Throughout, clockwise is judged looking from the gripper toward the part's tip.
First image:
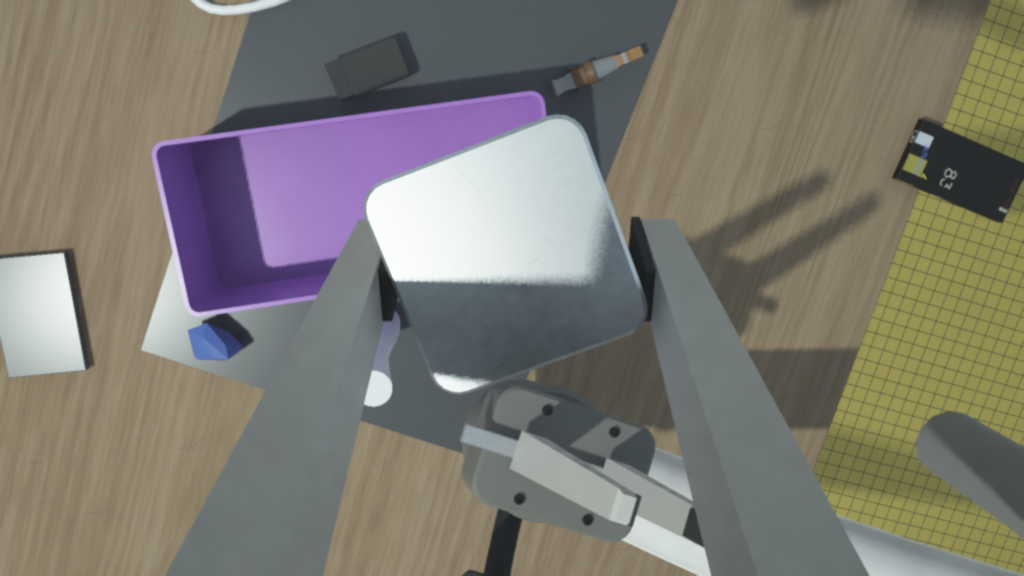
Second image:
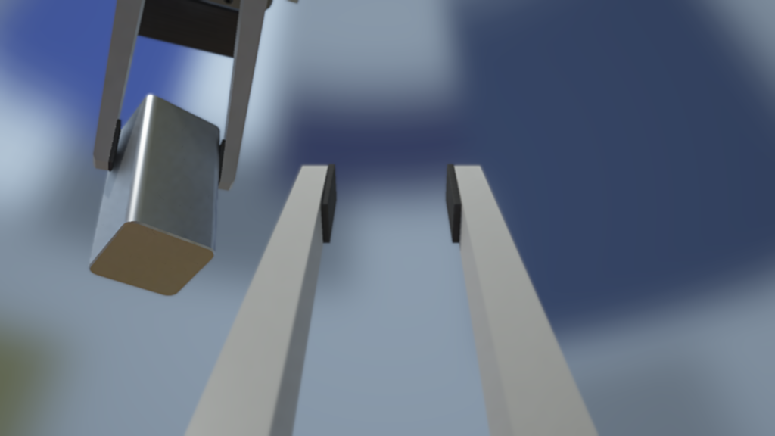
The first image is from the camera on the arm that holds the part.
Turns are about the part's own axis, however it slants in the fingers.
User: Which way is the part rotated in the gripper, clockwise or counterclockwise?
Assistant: counterclockwise
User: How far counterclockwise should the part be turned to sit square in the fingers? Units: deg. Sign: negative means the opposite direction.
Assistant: -21
